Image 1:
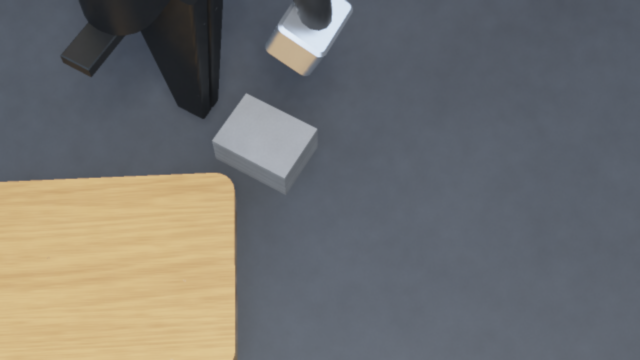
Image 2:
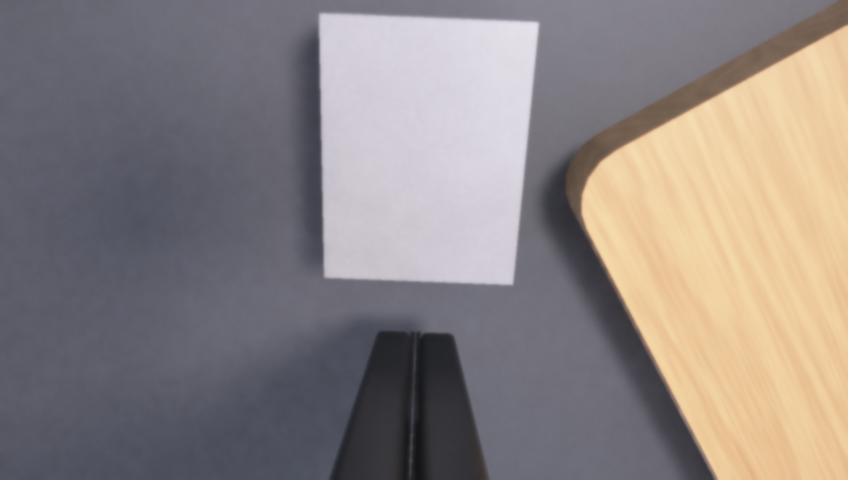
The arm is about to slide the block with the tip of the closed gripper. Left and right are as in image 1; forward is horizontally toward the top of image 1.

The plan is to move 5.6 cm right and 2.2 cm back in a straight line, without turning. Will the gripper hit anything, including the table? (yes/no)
yes
